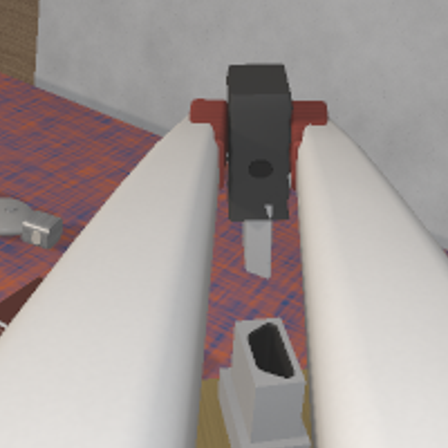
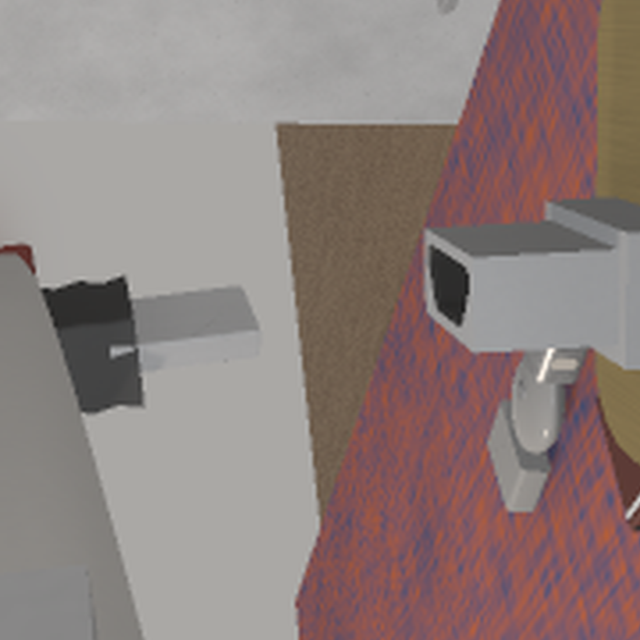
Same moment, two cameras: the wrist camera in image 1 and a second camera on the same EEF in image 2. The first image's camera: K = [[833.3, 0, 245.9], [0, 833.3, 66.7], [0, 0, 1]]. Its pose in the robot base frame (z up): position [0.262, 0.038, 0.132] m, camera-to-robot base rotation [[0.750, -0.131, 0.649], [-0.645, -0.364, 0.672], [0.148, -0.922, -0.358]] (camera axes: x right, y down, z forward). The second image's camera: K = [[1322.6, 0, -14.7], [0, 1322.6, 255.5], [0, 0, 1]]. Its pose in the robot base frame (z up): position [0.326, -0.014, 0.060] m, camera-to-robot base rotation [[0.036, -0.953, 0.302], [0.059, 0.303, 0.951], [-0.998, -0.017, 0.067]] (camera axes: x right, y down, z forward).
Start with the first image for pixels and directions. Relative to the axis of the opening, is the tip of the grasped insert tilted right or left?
right
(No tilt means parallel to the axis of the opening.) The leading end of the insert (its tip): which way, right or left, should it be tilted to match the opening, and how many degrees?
Left, 4°
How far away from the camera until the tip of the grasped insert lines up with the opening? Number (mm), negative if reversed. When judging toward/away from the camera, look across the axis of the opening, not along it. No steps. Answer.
-2
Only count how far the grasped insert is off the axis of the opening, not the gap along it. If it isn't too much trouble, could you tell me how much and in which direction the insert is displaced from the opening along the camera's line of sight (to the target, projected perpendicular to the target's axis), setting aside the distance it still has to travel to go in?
2 mm away from the camera
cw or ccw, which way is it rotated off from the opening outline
cw
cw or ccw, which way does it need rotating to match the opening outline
ccw
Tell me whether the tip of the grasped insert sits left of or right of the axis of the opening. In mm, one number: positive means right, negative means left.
-4
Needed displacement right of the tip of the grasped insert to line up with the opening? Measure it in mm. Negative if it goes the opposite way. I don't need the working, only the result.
4
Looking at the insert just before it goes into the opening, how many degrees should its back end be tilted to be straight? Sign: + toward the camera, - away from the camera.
-2°
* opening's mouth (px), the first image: (268, 350)
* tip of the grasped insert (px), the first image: (256, 257)
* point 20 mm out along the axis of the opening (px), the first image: (277, 268)
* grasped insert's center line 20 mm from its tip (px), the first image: (257, 168)
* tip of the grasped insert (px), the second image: (252, 324)
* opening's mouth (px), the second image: (447, 287)
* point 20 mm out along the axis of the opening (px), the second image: (262, 297)
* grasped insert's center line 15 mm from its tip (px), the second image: (119, 341)
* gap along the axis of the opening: 21 mm
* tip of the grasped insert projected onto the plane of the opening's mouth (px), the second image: (441, 314)
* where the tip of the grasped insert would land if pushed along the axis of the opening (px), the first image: (248, 342)
